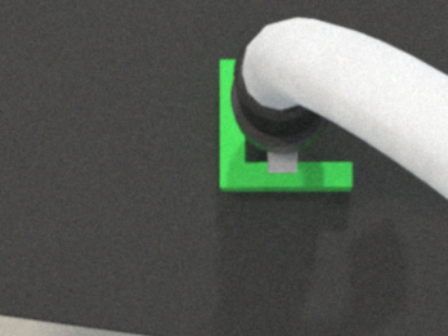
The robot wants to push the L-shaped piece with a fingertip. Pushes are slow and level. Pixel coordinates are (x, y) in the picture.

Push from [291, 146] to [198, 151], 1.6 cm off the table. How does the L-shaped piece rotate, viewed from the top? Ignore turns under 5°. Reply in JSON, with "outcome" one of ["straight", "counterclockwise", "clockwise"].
{"outcome": "straight"}
